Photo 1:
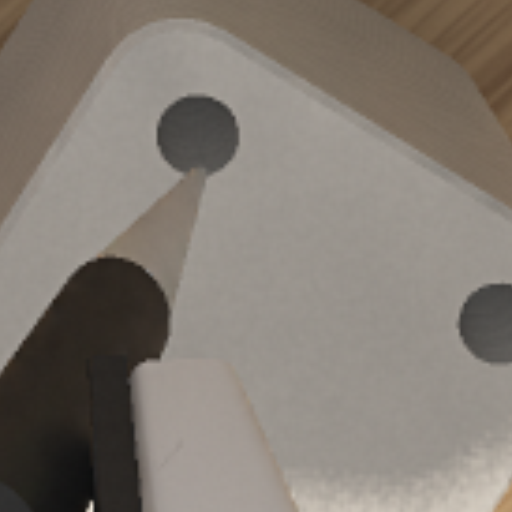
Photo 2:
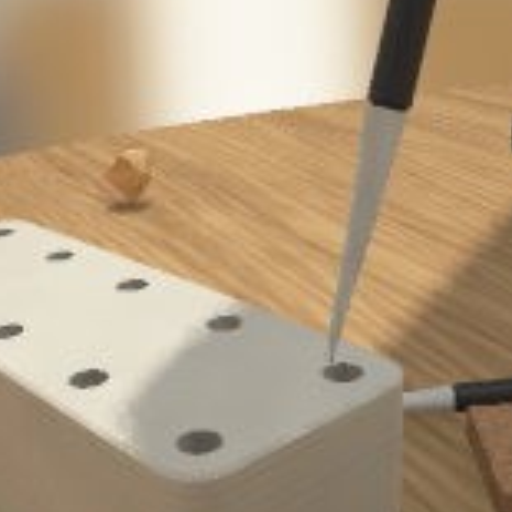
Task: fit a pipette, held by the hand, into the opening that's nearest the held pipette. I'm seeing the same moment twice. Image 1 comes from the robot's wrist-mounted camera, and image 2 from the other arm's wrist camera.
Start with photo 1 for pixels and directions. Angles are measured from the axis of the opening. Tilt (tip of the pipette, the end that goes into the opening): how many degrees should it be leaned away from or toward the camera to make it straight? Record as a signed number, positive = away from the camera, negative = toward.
-14°

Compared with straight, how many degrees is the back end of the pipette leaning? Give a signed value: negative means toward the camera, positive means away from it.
-14°

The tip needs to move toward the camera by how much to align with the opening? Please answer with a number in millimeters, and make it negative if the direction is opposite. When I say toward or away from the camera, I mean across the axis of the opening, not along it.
2.3

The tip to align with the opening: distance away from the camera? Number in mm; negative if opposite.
-2.3

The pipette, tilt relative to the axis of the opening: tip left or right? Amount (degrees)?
Right, 10°

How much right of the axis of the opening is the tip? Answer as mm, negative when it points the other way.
-0.6
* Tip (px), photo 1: (199, 173)
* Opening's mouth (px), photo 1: (197, 135)
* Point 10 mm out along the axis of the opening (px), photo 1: (209, 186)
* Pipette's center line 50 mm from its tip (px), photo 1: (93, 351)
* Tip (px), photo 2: (328, 360)
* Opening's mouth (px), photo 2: (342, 372)
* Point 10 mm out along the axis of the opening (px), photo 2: (342, 316)
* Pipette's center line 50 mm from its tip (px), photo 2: (399, 58)
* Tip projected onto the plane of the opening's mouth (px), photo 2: (328, 371)
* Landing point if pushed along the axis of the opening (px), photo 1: (197, 163)
